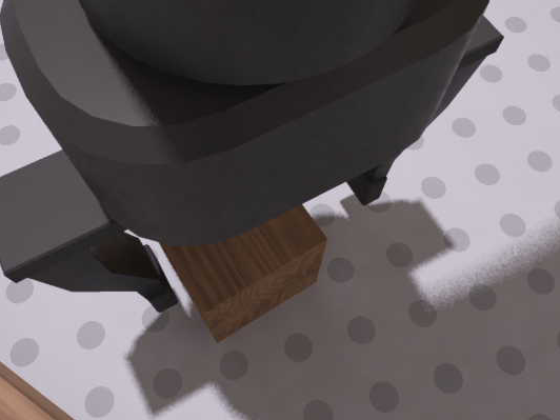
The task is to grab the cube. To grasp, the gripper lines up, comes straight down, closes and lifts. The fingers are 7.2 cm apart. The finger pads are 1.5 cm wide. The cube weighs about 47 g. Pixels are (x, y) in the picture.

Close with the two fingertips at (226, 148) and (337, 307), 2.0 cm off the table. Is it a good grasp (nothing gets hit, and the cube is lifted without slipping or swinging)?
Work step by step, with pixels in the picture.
Way in: clear.
The fingers overlap it by 2.3 cm from their tips.
Width at the pads: 4.2 cm
Once gripped, the pads press on it head-on.
Weight: about 47 g
Center of mass: (234, 244), 1.8 cm horizontally from the middle of where it's gripped
The pads can hold that.
Answer: Yes
